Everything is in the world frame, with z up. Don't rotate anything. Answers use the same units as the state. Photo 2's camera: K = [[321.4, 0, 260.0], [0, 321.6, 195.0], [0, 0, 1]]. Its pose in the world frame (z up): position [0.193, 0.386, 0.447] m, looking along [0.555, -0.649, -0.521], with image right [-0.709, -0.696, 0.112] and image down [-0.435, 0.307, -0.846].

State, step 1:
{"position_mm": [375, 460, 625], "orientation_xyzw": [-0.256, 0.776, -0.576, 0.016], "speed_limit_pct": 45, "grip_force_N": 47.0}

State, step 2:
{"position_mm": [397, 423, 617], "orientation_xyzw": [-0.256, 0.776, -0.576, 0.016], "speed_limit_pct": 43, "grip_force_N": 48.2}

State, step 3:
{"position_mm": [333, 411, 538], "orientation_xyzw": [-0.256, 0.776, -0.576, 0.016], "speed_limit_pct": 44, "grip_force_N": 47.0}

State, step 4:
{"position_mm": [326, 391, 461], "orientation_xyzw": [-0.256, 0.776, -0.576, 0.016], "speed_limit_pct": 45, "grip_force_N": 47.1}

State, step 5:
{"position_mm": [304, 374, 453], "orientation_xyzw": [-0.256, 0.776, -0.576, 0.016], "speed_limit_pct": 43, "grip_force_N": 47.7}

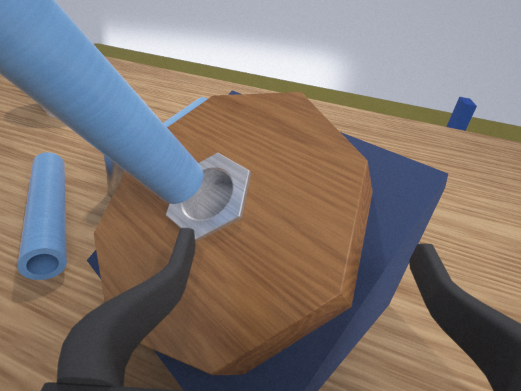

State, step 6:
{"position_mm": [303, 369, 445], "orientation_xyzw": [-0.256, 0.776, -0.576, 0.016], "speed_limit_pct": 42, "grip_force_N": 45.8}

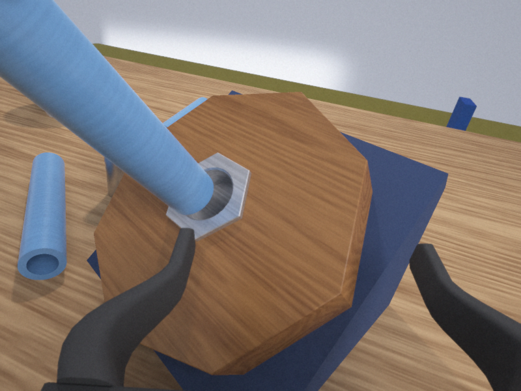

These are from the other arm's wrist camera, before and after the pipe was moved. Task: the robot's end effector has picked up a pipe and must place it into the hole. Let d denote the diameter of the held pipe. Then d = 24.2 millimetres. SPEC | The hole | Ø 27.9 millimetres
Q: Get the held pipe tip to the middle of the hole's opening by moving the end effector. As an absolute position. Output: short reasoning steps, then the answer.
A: Now at [303, 369, 445]
Move by [-7, -4, 2]
x: 303 - 7 = 296
y: 369 - 4 = 365
z: 445 + 2 = 447
So: [296, 365, 447]
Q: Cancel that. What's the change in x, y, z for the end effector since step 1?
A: [-72, -91, -180]
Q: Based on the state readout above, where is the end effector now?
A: [303, 369, 445]
